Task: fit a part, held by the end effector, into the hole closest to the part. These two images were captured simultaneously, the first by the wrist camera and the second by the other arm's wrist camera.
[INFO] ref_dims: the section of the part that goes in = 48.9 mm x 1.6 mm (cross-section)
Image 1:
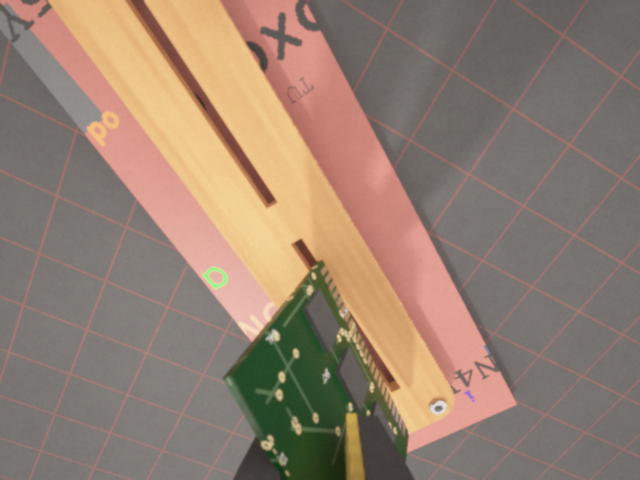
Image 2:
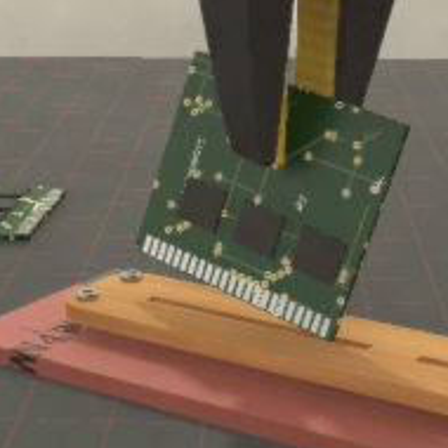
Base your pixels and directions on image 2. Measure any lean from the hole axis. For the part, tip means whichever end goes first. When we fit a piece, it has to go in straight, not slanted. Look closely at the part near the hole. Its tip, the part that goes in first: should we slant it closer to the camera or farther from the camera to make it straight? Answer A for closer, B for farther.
B
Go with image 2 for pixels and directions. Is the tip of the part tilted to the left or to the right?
The tip is tilted to the left.
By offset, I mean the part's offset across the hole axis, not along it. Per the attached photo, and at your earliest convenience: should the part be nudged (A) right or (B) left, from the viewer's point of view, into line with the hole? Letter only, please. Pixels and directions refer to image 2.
A
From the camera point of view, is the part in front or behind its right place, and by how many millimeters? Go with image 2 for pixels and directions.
Behind, 3 mm
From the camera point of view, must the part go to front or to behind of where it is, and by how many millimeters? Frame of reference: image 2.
To front, 3 mm
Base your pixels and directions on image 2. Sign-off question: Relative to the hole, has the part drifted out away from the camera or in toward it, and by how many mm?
Out away from the camera, 3 mm
